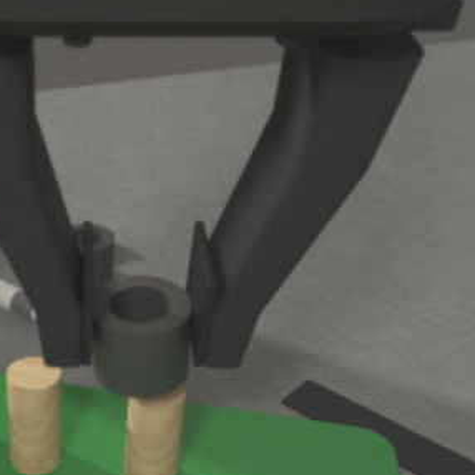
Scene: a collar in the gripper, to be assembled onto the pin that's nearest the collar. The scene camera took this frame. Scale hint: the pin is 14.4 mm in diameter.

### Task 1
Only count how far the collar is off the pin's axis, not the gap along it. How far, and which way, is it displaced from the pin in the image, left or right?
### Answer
4.7 mm left
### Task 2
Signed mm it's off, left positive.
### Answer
4.7 mm
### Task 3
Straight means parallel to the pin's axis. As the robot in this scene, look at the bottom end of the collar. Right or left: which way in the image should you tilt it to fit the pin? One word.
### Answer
left
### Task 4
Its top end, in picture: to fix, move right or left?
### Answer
right
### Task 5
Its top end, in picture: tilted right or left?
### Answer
left
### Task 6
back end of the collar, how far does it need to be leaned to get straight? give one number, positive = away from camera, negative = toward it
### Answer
+4°
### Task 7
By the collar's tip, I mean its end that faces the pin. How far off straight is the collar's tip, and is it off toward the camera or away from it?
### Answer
4°, away from the camera
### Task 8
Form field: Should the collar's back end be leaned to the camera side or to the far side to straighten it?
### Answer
The back end should be leaned 4° to the far side.
